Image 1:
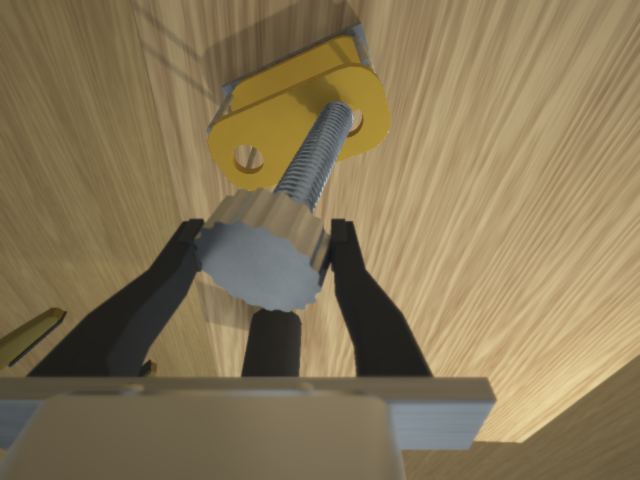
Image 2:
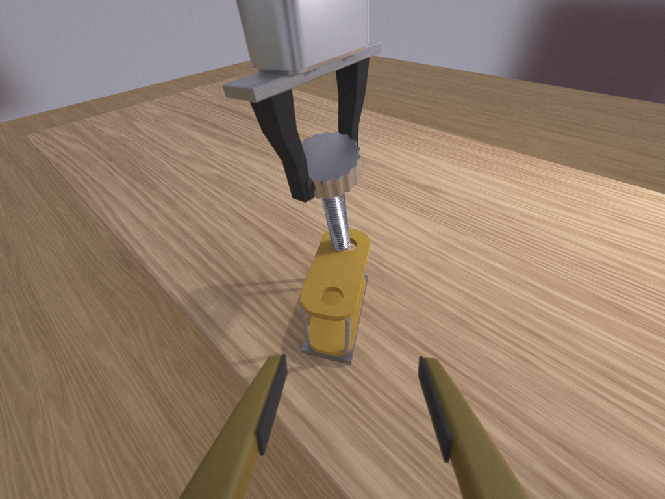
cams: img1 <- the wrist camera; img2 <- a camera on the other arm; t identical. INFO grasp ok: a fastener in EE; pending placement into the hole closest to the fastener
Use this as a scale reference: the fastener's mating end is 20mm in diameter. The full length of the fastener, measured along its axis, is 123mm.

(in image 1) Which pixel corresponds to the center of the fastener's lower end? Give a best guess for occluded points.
[337, 116]
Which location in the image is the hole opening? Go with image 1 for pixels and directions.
[345, 121]
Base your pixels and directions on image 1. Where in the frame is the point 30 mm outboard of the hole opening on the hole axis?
[349, 143]
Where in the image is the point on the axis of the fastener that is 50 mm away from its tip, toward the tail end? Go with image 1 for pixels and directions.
[314, 161]
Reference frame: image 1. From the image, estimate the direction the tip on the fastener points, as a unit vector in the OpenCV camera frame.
[0.27, -0.69, 0.67]
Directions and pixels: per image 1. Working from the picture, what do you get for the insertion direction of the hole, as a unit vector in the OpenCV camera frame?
[0.00, -0.66, 0.75]
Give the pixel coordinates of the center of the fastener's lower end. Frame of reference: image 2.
[341, 243]
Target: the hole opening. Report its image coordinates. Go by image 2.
[347, 244]
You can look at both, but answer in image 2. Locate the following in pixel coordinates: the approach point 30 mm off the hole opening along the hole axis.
[347, 223]
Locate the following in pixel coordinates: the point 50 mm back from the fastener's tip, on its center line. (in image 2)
[336, 216]
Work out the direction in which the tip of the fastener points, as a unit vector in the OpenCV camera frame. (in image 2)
[0.11, 0.47, 0.87]
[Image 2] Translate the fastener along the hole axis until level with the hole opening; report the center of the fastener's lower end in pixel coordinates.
[341, 245]
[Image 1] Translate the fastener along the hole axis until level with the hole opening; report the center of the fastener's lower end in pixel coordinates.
[337, 114]
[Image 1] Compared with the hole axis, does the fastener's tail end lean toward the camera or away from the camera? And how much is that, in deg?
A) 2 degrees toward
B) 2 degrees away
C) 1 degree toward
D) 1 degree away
B
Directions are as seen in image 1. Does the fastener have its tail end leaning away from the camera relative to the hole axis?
yes
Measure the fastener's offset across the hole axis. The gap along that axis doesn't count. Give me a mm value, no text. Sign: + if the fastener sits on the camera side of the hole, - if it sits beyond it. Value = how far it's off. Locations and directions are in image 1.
4.9
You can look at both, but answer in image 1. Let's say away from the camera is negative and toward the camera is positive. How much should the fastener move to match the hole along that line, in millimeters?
-4.9 mm
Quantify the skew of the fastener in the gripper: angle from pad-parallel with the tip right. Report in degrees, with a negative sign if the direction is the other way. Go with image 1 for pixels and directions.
16
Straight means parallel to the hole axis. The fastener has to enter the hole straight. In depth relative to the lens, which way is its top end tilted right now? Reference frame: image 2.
Toward the lens
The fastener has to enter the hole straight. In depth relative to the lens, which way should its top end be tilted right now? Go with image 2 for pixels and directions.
Away from the lens
